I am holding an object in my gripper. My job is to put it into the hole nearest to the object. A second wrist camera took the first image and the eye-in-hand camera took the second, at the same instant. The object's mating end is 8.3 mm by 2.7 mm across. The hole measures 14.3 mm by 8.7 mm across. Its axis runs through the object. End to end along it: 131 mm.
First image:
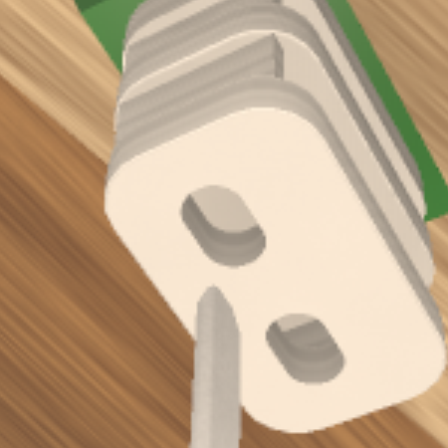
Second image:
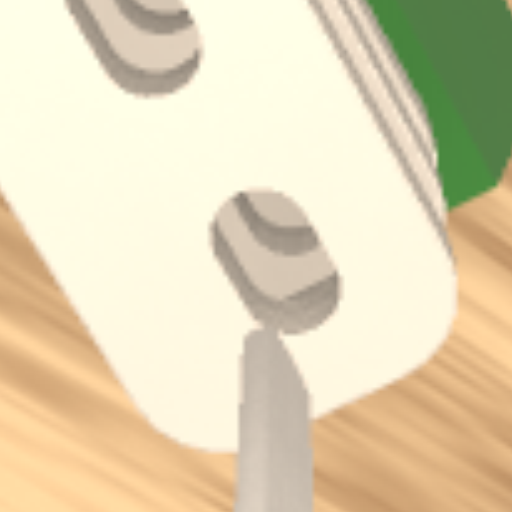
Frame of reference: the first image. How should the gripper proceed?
It's lined up and straight, so guide it straight in.
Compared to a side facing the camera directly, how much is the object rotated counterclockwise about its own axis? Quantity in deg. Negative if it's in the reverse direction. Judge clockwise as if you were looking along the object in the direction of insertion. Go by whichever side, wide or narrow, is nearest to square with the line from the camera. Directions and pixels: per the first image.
29.3
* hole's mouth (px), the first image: (223, 227)
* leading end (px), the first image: (219, 300)
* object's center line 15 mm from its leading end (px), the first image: (217, 383)
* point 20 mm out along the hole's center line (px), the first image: (221, 326)
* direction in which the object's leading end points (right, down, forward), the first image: [0.07, -0.65, 0.76]
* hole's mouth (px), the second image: (276, 262)
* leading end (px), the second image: (277, 352)
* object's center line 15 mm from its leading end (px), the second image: (276, 431)
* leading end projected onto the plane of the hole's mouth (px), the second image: (278, 277)
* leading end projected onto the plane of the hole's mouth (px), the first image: (221, 218)
